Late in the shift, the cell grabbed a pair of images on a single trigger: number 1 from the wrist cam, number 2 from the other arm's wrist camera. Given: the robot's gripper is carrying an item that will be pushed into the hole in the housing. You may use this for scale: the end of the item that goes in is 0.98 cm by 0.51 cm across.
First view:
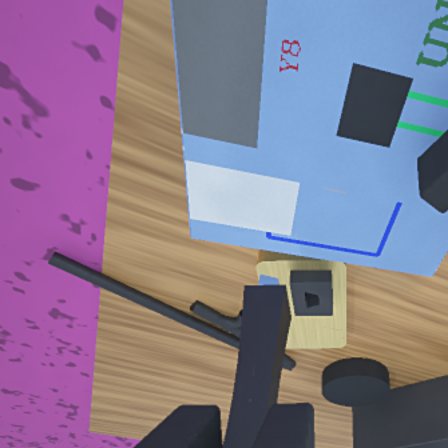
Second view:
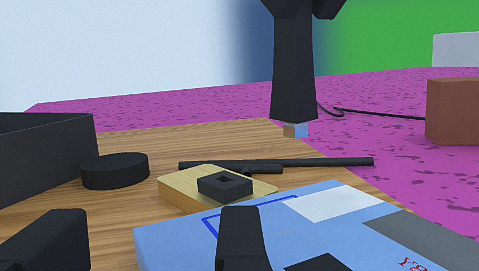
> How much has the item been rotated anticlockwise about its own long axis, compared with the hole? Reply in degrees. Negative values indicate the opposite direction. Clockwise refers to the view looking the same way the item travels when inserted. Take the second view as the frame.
0.0
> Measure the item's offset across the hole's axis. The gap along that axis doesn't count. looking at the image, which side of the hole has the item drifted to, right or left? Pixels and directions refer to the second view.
right
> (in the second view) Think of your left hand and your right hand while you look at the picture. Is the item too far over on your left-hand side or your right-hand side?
It's too far over on the right-hand side.
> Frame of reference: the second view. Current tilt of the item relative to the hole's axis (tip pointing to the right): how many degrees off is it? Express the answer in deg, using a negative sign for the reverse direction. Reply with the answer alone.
-1.2
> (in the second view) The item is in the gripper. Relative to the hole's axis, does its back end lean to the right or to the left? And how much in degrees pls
1.2° right
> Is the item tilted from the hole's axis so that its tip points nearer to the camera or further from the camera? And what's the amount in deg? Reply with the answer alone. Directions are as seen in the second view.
1.5° further
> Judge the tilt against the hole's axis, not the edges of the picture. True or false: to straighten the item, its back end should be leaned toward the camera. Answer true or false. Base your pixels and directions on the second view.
false
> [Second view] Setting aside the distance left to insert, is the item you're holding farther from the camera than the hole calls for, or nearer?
Nearer
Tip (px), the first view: [271, 285]
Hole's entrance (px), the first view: [312, 300]
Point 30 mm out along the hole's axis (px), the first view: [309, 364]
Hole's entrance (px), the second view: [223, 178]
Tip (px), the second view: [293, 136]
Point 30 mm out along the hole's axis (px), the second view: [218, 115]
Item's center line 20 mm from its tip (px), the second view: [293, 83]
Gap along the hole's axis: 23.6 mm
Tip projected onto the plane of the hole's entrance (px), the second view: [295, 193]
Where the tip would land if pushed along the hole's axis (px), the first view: [278, 232]
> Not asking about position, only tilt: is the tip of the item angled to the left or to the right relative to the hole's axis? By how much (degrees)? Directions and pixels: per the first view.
0.2° right
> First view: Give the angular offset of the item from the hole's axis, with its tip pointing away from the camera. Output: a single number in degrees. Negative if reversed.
+1.9
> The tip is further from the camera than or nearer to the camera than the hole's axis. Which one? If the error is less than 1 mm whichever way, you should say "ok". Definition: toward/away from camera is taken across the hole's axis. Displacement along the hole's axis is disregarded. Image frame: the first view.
Nearer
